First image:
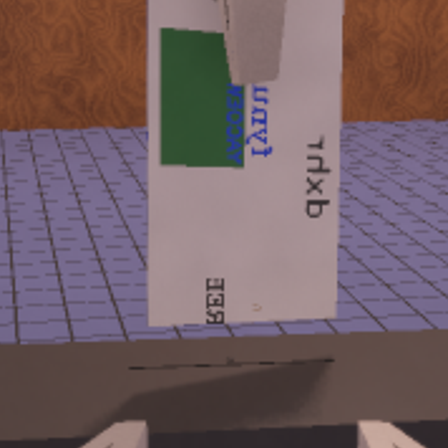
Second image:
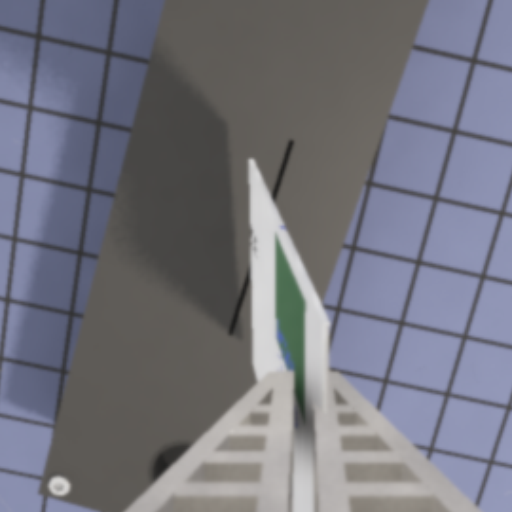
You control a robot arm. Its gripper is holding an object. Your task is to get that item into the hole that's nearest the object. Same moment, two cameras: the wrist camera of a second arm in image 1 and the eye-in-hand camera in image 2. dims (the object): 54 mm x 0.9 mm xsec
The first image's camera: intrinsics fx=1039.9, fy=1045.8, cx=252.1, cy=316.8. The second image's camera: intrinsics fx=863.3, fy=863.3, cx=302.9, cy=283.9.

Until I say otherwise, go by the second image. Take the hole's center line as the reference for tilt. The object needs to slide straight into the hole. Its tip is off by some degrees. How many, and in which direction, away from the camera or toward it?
2.1 degrees, toward the camera.
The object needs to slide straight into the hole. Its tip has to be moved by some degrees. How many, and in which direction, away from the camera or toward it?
2.1 degrees, away from the camera.
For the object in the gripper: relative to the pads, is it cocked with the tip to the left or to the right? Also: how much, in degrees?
left, 10.3 degrees
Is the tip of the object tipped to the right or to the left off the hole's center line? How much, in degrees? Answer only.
left, 13.1 degrees
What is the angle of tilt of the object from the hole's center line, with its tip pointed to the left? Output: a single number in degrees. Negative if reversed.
13.1
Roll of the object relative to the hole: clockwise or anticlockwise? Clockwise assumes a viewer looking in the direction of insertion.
anticlockwise
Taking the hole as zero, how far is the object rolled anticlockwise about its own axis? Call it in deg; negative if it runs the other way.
18.0
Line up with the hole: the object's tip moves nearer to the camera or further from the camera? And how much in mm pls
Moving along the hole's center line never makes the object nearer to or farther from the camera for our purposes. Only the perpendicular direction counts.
nearer, 3.4 mm
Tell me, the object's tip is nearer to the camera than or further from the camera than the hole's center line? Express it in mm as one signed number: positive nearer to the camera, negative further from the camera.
-3.4
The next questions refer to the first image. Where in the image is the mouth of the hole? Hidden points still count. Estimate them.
(232, 364)
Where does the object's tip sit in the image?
(245, 322)
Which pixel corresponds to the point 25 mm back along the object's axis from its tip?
(246, 225)
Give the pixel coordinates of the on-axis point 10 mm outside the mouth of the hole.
(232, 328)
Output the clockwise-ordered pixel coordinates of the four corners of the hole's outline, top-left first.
(132, 367), (329, 359), (330, 361), (132, 369)
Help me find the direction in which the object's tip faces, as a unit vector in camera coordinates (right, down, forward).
[-0.01, 0.99, 0.11]
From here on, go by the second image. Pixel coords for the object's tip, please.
(253, 267)
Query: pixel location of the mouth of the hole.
(259, 241)
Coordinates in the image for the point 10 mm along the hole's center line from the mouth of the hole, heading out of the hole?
(256, 252)
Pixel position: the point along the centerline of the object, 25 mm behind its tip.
(267, 310)
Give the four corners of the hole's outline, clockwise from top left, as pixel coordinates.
(288, 143), (293, 145), (233, 332), (228, 331)
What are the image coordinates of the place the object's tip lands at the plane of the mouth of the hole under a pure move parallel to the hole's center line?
(256, 253)
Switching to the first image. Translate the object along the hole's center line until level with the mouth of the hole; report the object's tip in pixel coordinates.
(245, 363)
